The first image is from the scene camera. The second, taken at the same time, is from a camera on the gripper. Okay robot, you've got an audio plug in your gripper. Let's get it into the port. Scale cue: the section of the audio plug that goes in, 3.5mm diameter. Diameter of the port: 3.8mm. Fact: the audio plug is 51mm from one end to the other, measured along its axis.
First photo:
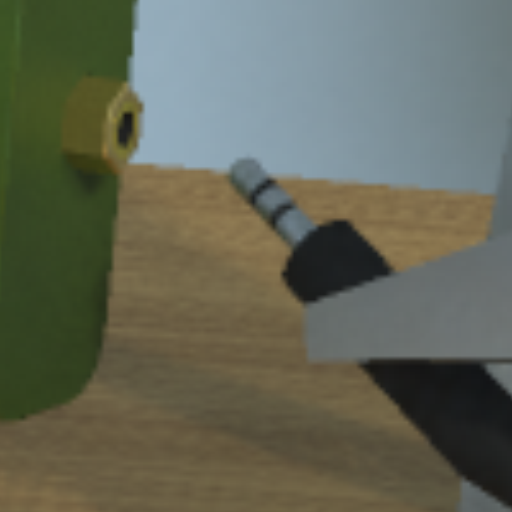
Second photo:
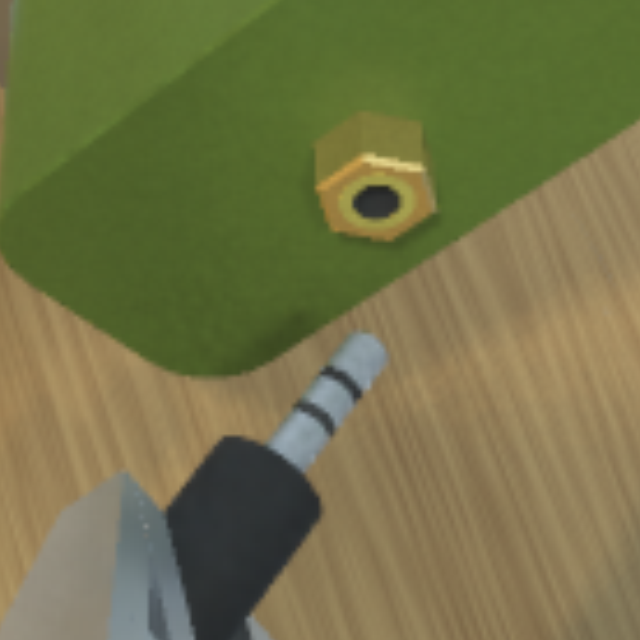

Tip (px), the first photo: (238,167)
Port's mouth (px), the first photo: (125,129)
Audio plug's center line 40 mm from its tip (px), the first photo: (472,420)
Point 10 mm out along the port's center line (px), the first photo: (213,143)
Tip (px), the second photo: (371,343)
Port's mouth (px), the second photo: (377,202)
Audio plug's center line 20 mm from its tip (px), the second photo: (221,543)
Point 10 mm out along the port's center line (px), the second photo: (383,298)
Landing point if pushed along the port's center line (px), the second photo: (363,221)
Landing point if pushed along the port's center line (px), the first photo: (126,149)
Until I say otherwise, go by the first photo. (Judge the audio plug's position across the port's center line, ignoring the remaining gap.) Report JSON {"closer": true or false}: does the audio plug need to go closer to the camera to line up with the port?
{"closer": true}
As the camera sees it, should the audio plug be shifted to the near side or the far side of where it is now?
the near side
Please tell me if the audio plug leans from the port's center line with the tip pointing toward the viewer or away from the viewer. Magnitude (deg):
Away, 15°
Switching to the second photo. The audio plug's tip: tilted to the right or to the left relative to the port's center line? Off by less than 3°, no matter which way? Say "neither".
Right
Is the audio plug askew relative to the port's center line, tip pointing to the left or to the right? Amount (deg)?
Right, 34°
